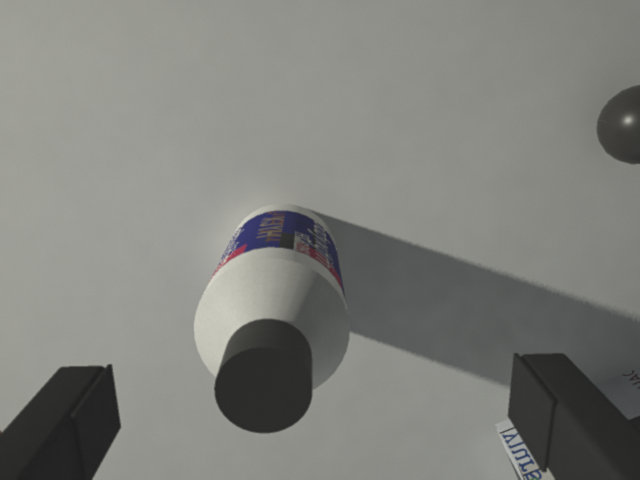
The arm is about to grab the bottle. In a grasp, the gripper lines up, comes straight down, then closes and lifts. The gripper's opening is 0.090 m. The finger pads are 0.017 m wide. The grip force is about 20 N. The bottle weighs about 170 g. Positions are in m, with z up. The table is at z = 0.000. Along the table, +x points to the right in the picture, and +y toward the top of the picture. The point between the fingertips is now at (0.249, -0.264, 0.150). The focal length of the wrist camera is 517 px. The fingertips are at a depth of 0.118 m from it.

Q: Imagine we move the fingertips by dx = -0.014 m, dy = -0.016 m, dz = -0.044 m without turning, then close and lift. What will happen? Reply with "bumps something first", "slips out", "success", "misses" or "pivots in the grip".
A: success

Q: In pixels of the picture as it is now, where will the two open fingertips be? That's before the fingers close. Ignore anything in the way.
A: (127, 361) and (409, 353)
